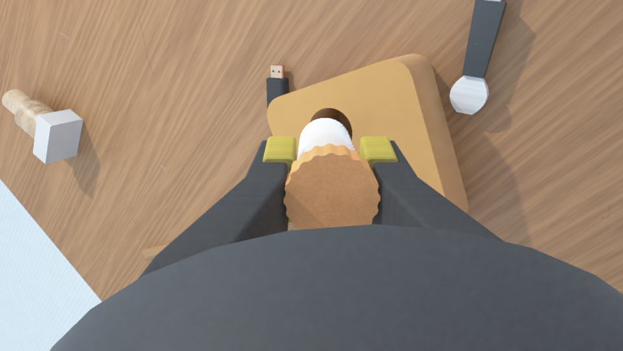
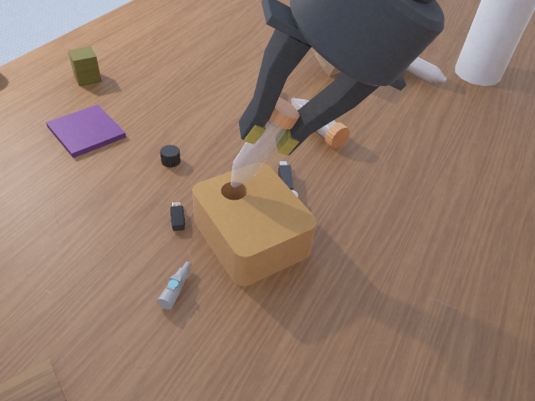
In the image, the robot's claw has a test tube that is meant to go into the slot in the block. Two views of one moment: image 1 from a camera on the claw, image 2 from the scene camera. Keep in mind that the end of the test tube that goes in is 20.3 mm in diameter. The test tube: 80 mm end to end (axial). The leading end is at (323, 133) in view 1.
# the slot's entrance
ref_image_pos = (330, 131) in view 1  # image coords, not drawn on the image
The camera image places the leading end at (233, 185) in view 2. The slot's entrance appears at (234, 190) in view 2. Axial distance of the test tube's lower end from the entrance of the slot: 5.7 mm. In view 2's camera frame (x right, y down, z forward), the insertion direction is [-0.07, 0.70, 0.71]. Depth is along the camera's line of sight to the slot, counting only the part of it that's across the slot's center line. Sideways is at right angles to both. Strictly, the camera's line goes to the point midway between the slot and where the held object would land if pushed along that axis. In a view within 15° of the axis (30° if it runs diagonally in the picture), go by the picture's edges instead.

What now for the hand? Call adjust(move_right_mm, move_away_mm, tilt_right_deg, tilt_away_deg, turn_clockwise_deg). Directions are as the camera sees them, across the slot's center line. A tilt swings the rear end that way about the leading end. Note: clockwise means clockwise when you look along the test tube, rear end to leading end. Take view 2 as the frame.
adjust(0.6, -0.3, -26, -7, 0)
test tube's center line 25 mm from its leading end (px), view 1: (325, 147)
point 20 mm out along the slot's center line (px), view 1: (309, 142)
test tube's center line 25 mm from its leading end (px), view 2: (248, 162)
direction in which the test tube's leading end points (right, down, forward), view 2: [-0.50, 0.69, 0.53]
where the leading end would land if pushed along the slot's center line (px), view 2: (233, 190)
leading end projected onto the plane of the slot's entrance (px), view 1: (329, 130)
